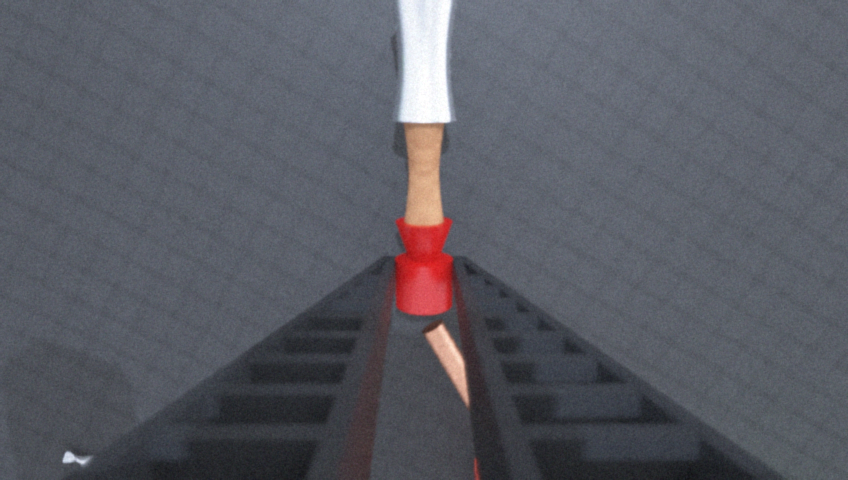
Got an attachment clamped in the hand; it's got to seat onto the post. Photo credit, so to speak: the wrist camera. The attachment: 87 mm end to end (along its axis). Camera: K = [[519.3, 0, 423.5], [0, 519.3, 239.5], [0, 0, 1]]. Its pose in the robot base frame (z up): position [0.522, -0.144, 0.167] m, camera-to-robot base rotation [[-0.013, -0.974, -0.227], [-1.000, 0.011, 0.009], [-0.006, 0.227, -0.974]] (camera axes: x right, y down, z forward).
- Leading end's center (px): (424, 304)
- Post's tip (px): (432, 326)
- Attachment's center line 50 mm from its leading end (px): (424, 138)
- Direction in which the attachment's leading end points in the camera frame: [0.00, 0.97, 0.25]
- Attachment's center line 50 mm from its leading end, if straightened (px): (339, 161)
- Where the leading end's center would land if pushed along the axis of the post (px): (435, 324)
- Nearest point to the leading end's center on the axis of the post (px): (420, 306)
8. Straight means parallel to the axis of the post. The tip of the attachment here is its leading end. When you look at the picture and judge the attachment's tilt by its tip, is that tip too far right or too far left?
The tip is too far left.
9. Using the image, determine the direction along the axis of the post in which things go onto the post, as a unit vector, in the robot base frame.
[-0.88, -0.48, 0.00]
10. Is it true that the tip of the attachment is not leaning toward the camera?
Yes
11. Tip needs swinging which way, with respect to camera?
Toward the camera.
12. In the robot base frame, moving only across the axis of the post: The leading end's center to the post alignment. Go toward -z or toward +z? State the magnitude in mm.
+z, 1 mm
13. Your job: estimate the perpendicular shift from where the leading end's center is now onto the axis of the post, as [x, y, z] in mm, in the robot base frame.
[-0.5, 0.9, 0.6]
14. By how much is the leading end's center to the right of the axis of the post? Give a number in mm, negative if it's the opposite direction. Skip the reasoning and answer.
+1
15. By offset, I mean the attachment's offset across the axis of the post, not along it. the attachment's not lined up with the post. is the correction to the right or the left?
to the left
